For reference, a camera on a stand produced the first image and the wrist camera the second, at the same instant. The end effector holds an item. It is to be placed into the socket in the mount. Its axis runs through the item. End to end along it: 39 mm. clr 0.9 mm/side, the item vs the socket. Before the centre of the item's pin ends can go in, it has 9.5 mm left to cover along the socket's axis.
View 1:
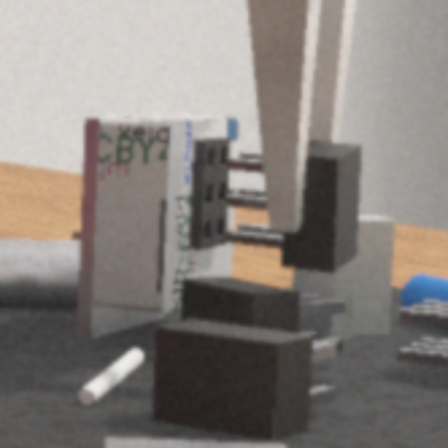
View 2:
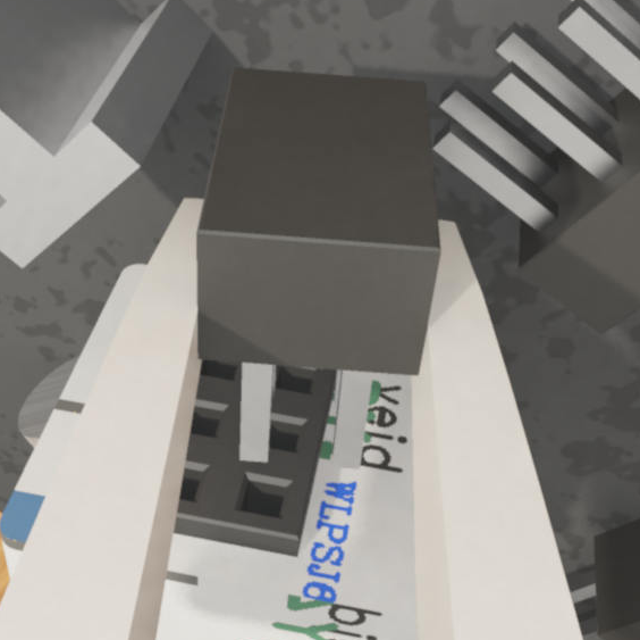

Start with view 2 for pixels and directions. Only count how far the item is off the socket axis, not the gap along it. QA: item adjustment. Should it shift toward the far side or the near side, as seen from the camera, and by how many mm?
Far side, 1 mm

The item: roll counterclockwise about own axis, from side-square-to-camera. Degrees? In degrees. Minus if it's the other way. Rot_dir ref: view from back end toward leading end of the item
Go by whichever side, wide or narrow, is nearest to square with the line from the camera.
1

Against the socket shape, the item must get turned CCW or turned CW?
CW

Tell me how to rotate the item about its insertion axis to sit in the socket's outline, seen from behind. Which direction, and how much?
Clockwise, 7 degrees

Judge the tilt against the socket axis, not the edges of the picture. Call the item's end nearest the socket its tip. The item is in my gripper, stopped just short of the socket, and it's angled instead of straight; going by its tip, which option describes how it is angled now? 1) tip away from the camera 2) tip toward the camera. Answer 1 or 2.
2

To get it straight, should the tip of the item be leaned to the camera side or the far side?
Lean it 2° to the far side.
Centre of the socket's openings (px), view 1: [216, 193]
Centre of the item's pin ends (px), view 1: [233, 196]
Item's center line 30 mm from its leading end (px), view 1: [321, 205]
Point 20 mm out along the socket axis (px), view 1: [273, 197]
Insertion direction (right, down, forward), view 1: [-0.91, -0.08, 0.41]
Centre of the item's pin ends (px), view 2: [304, 391]
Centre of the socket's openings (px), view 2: [240, 424]
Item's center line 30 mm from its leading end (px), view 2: [319, 211]
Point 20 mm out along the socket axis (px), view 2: [245, 323]
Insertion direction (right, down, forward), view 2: [-0.07, 0.73, 0.68]
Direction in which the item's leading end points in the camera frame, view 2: [-0.05, 0.75, 0.66]
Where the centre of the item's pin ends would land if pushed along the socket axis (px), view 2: [299, 436]
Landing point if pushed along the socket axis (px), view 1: [206, 194]

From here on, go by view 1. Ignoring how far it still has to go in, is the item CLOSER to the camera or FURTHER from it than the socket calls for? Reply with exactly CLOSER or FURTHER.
CLOSER

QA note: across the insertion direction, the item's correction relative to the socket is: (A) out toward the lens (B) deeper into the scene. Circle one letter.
B

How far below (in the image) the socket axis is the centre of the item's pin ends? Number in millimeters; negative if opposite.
1

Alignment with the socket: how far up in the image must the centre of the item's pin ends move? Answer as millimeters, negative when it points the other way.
1
